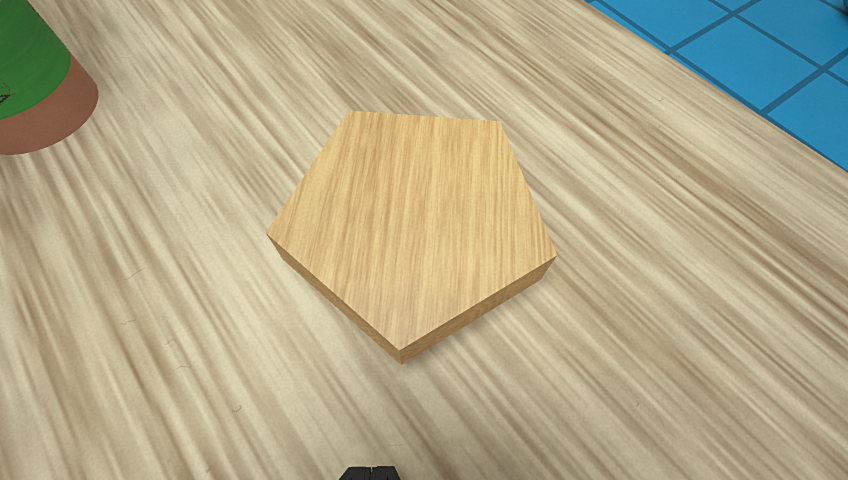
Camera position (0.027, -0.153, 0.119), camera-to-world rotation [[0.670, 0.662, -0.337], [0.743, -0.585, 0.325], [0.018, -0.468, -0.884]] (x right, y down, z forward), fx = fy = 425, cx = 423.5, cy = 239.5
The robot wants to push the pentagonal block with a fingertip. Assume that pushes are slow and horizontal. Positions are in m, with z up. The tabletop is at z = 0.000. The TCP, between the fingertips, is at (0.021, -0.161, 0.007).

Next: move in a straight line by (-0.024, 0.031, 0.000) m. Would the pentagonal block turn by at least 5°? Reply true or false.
false

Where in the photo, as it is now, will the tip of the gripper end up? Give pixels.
(405, 314)

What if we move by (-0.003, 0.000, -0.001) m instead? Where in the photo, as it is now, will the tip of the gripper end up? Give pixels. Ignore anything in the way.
(366, 464)

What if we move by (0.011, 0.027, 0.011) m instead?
(495, 422)

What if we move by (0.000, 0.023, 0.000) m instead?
(444, 403)
